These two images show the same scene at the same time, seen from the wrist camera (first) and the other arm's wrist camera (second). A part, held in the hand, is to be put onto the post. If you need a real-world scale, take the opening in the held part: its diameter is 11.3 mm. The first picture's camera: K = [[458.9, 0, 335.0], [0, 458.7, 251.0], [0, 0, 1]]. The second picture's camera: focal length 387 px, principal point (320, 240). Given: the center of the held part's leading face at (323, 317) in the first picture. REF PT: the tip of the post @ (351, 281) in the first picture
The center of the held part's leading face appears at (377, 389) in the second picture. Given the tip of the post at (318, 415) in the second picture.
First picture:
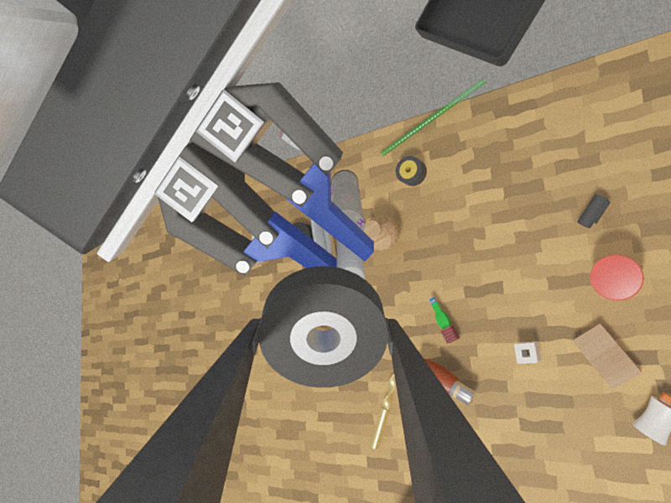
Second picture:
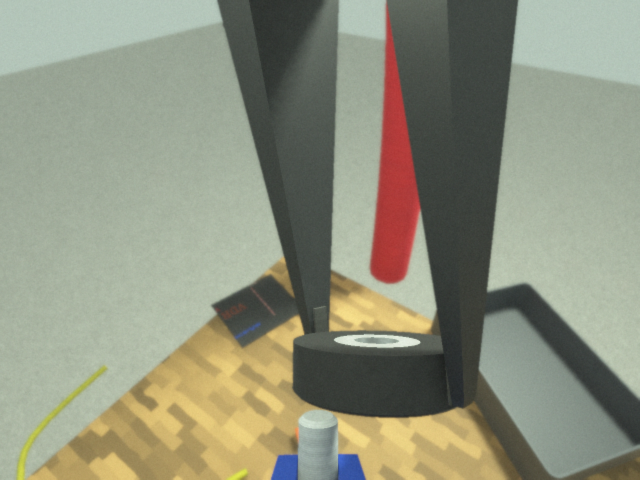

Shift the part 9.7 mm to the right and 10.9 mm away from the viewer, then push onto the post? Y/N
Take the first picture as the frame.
No. That move goes the wrong way. Move the part 9.7 mm to the right and 10.9 mm toward the viewer. Then guide it straight on.
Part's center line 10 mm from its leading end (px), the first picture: (323, 335)
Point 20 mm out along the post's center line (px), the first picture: (352, 312)
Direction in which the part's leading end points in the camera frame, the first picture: [-0.03, -0.46, 0.89]
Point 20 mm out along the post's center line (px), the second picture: (318, 333)
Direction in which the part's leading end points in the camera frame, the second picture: [-0.01, 0.99, -0.11]
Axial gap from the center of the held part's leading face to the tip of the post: 6.3 mm
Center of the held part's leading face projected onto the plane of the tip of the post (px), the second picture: (377, 416)
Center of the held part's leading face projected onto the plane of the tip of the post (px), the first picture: (323, 307)

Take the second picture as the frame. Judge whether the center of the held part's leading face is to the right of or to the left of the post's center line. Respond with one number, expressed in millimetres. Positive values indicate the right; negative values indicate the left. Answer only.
+14.6

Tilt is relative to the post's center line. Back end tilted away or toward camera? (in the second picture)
away

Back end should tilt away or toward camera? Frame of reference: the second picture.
toward
